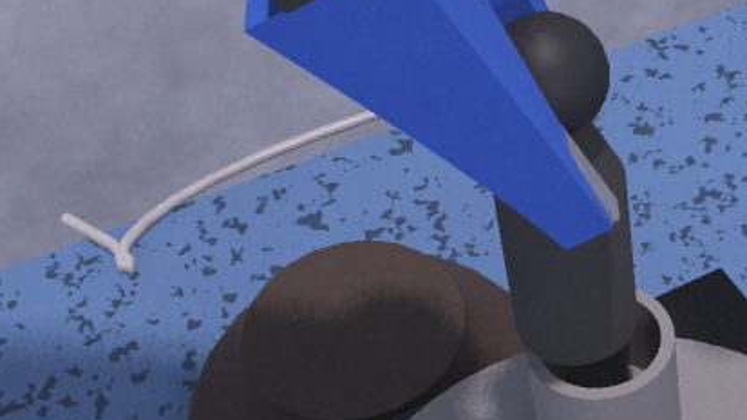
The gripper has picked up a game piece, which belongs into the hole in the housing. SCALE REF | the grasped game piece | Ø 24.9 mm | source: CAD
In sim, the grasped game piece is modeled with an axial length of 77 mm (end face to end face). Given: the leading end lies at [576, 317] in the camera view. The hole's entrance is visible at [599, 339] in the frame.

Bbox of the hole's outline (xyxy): [537, 293, 660, 388]
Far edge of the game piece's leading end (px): [570, 273]
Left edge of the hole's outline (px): [537, 347]
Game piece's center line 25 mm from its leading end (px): [566, 235]
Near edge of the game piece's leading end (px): [582, 364]
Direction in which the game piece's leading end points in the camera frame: [0.08, 0.69, 0.72]
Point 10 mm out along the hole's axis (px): [594, 306]
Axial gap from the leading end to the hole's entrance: 2.7 mm
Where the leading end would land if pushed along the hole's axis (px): [577, 326]
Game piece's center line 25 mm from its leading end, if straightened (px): [564, 232]
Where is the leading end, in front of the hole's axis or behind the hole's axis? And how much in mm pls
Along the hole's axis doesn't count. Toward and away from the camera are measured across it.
Behind, 4.1 mm
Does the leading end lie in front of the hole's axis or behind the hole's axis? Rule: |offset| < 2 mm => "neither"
Behind
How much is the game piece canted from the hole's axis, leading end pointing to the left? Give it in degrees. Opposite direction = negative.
+1
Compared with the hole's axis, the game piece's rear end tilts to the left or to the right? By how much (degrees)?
Right, 1°
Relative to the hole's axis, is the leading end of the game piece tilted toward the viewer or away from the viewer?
Away
